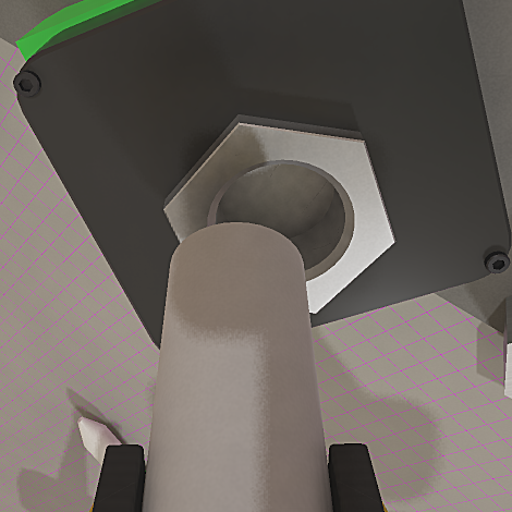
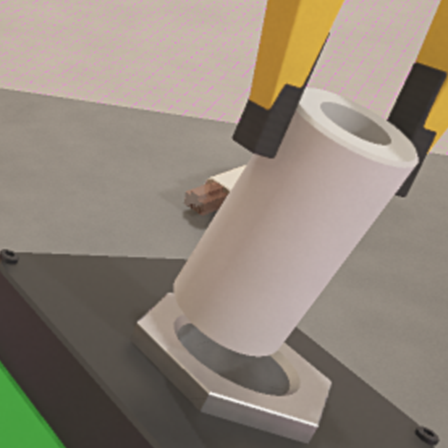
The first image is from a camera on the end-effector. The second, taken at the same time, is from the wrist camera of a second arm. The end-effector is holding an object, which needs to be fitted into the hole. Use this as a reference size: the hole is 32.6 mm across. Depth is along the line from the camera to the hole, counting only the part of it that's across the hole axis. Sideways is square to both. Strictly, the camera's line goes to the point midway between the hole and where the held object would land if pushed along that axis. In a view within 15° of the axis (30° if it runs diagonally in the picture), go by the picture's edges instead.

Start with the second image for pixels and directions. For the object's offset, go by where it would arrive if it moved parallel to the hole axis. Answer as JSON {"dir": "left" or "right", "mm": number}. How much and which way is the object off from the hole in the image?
{"dir": "left", "mm": 6.6}
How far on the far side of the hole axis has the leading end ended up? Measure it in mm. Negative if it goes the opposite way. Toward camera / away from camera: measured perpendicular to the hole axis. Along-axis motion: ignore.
-9.7
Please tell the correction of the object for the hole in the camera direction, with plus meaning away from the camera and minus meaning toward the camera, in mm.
+9.7 mm
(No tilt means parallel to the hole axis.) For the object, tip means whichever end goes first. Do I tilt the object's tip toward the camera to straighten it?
Yes.
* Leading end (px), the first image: (236, 271)
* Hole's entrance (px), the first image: (280, 226)
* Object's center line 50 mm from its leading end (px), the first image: (236, 492)
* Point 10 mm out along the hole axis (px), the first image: (283, 248)
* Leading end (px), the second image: (227, 310)
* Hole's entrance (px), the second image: (236, 351)
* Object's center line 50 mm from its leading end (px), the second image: (329, 160)
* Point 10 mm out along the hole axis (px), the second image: (251, 322)
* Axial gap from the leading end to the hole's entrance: 13.6 mm
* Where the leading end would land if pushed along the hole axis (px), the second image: (206, 352)
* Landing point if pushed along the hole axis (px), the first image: (235, 240)
